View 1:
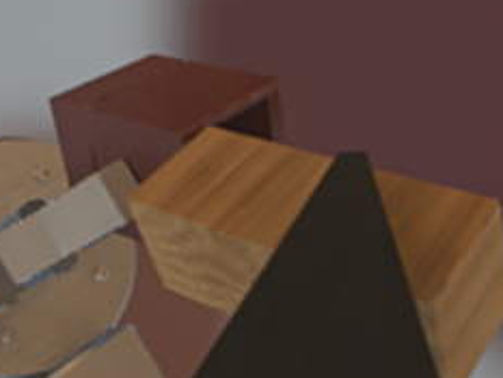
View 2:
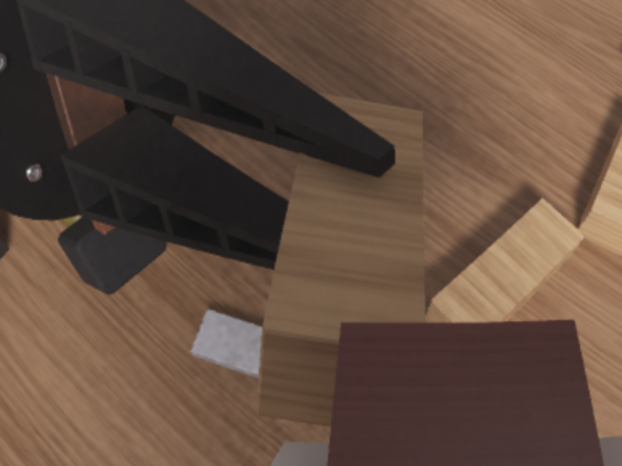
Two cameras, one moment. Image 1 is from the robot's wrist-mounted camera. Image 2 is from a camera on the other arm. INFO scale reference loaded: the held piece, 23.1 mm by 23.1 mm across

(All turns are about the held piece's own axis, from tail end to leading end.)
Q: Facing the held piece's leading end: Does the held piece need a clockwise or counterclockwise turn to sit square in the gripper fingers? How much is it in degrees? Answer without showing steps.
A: counterclockwise, 12°
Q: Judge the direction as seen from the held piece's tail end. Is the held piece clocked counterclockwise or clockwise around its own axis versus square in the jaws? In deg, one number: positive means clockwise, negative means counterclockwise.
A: -12
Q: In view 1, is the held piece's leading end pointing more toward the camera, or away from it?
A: away
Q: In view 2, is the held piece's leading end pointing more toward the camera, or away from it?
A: toward
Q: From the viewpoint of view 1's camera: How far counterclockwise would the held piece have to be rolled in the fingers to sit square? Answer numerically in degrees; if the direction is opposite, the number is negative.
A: -12
